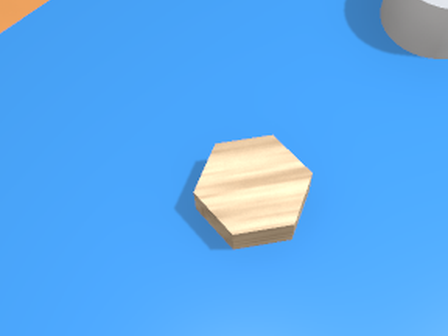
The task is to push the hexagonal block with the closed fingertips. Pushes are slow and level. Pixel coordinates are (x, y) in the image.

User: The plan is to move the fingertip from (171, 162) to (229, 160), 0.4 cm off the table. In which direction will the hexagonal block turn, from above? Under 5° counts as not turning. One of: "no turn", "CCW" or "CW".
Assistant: CW
